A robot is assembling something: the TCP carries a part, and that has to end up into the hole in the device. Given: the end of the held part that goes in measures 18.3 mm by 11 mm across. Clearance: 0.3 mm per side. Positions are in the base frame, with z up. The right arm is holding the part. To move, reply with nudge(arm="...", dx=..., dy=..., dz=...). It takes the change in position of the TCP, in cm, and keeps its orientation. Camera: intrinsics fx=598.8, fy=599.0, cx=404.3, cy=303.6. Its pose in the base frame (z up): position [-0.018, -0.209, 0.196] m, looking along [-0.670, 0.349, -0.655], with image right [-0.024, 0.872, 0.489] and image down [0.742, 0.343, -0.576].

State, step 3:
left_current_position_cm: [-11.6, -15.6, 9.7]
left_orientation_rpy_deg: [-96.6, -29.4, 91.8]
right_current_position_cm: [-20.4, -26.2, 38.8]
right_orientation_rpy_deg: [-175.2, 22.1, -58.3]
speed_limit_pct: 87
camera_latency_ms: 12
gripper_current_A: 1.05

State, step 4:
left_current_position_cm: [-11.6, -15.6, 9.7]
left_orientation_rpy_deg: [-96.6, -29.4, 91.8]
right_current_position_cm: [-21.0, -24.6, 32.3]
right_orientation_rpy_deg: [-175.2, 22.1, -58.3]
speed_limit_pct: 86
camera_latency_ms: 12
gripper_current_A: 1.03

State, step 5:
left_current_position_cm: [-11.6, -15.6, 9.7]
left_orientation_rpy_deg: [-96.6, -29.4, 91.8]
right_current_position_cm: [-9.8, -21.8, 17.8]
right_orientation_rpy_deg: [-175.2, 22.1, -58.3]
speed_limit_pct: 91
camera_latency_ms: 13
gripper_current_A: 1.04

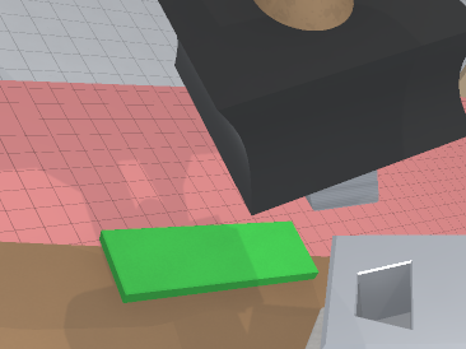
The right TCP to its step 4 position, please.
nudge(arm="right", dx=-11.2, dy=-2.8, dz=14.5)
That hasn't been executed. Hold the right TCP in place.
nudge(arm="right", dx=0.0, dy=0.0, dz=0.0)
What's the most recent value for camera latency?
13 ms
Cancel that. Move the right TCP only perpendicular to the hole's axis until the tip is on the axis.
nudge(arm="right", dx=0.1, dy=0.8, dz=0.4)
